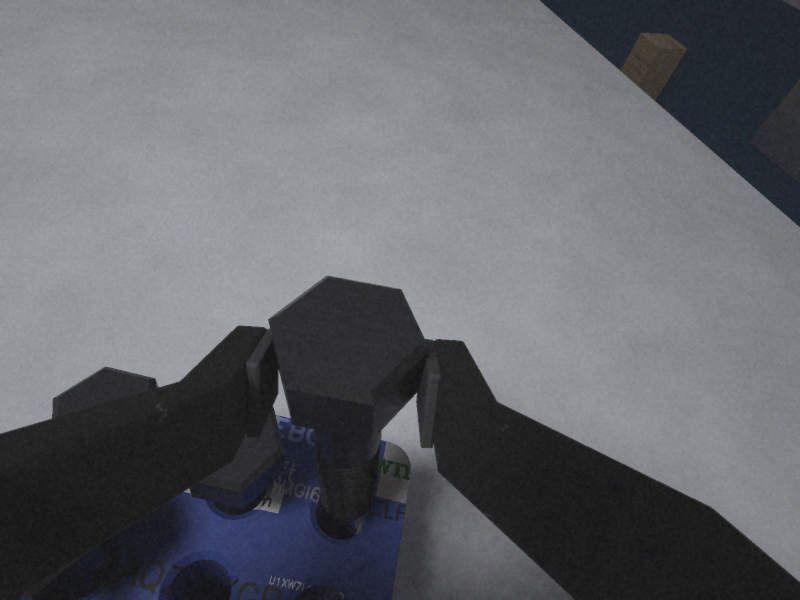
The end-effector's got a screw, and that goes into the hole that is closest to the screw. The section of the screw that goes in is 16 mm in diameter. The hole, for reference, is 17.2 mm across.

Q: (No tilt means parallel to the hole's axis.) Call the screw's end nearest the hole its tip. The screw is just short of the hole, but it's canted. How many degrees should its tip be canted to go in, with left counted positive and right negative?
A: +6°
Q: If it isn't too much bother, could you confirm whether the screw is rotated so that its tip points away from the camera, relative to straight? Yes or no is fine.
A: Yes
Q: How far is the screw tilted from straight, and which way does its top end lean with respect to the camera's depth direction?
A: 2 degrees, top end toward the camera
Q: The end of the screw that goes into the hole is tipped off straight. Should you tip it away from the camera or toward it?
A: toward
